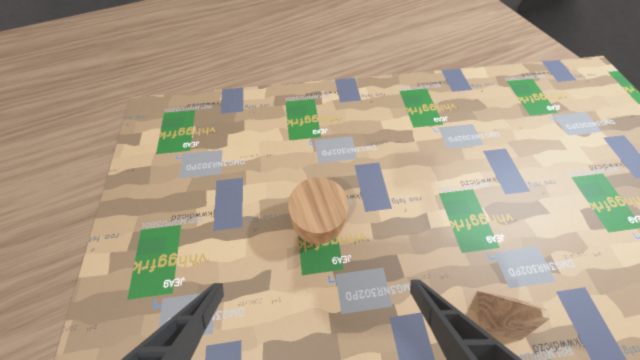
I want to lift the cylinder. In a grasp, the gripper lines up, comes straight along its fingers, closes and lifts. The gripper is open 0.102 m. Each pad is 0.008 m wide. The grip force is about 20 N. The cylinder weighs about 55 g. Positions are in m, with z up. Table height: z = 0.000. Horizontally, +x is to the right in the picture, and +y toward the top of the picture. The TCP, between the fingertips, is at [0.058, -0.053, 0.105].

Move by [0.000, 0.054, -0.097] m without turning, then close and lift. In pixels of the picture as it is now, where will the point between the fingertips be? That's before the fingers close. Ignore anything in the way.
[317, 237]

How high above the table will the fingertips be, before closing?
0.008 m

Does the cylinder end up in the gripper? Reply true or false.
false

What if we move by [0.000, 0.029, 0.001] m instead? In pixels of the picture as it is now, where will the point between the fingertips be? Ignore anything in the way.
[317, 235]

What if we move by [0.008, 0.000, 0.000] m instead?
[332, 287]

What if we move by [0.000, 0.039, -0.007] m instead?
[317, 223]

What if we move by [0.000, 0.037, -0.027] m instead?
[317, 235]

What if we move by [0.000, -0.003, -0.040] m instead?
[317, 297]

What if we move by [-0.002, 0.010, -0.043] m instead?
[314, 278]
